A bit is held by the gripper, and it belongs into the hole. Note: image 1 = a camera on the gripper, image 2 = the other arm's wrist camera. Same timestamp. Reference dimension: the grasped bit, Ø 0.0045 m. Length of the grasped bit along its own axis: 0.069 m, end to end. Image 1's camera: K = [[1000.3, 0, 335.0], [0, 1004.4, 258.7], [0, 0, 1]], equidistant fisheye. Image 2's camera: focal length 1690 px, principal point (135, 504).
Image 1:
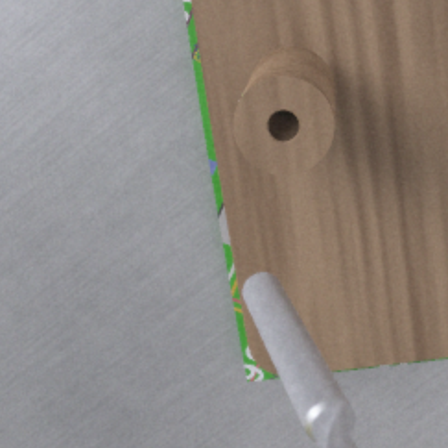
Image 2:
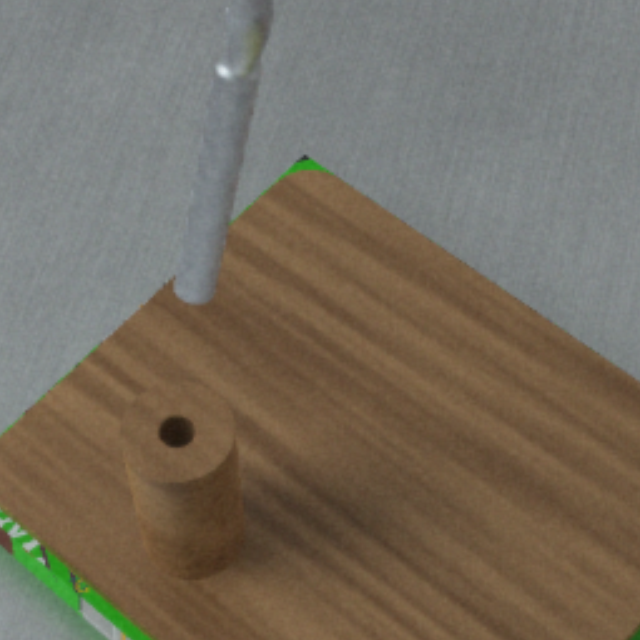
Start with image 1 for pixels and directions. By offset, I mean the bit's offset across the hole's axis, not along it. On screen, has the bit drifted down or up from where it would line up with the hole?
Down
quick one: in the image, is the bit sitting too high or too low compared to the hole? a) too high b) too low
b
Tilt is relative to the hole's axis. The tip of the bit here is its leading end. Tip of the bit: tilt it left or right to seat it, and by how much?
Right by 15°
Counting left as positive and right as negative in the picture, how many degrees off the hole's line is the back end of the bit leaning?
-15°
